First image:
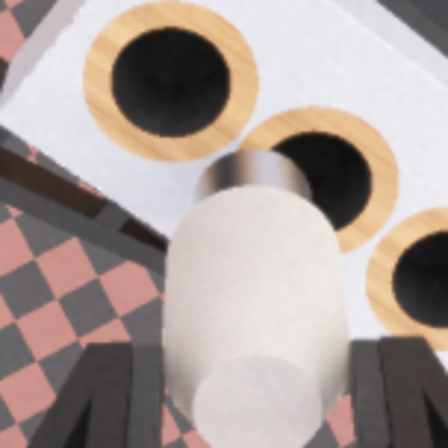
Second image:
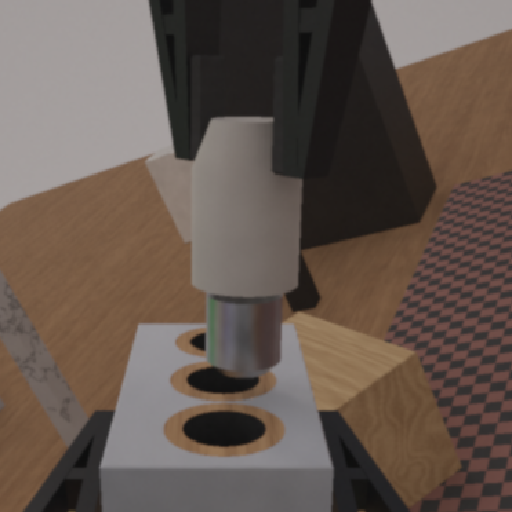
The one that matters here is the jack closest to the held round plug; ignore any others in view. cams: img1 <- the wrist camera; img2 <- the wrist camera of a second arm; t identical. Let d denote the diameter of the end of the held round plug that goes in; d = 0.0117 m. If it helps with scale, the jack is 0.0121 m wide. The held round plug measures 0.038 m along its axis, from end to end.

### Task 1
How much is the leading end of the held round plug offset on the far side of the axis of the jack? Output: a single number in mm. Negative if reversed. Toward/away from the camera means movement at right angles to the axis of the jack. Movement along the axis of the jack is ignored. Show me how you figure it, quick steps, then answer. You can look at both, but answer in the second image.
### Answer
The second image: tip at (242, 368), jack at (223, 379)
The first image: tip at (252, 193), jack at (313, 184)
Let g be the gap along the axis, d the offset away from the second image's camera, and s the offset to the right in the second image
s ≈ 3.2 mm
In the second image it looks 1.7 mm out along the axis: 0.92 g + 0.38 d = 1.7
In the first image it looks -6.2 mm across the axis (right is positive): 0.72 d - 0.7 s = -6.2
Solving: g = 4.1 mm, d = -5.5 mm
Answer: -5.5
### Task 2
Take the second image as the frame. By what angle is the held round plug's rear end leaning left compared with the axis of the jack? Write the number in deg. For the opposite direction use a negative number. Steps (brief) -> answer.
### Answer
Tip at (242, 368)
30 mm back along its center line: (246, 176)
If it were straight, that would be at (245, 177)
The difference has a component of 1.9 px right
At about 6.87 px/mm, that's 1.9 / 6.87 = 0.3 mm
Its rear end leans asin(0.3 / 30) = 1° that way, so its tip points left
Answer: -1
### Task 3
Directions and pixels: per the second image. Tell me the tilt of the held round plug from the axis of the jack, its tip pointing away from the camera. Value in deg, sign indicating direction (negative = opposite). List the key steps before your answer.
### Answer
If it were straight, the held round plug would be seen about 68° from end-on
It's seen about 69° from end-on
Its rear end leans 69 - 68 = 1° away from the camera, so its tip points towards the camera
Answer: -1
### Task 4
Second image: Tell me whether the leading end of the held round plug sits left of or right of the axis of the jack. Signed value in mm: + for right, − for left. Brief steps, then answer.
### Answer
Tip at (242, 368), jack at (223, 379)
Gap along the axis ≈ 4.2 mm
Pushed straight in, it lands at (242, 393)
Its miss has a component of 19.6 px right
Scale that way ≈ 6.19 px/mm
Offset = 19.6 / 6.19 = 3.2 mm
Answer: 3.2
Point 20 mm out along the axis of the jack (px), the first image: (320, 279)
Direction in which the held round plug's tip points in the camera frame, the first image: [-0.01, -0.46, 0.89]
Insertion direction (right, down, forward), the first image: [0.00, -0.44, 0.90]
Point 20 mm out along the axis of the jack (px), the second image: (223, 262)
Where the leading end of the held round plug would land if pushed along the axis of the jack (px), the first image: (252, 175)
